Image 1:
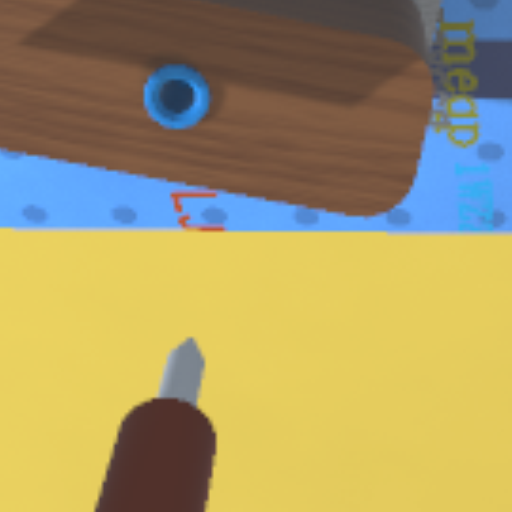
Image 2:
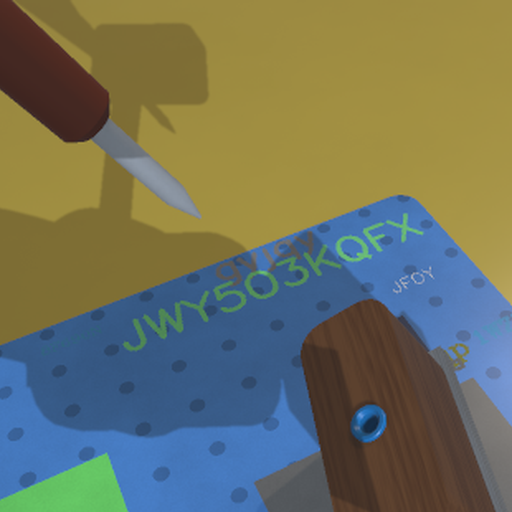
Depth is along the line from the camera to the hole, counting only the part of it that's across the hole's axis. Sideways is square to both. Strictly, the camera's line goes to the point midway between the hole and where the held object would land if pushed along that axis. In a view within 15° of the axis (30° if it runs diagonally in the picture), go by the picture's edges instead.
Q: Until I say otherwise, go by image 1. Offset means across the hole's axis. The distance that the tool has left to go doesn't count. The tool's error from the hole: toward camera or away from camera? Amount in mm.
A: Away from camera, 7.2 mm.

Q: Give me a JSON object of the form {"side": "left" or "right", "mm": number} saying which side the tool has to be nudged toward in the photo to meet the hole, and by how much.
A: {"side": "left", "mm": 13.9}

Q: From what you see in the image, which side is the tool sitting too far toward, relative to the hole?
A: The right
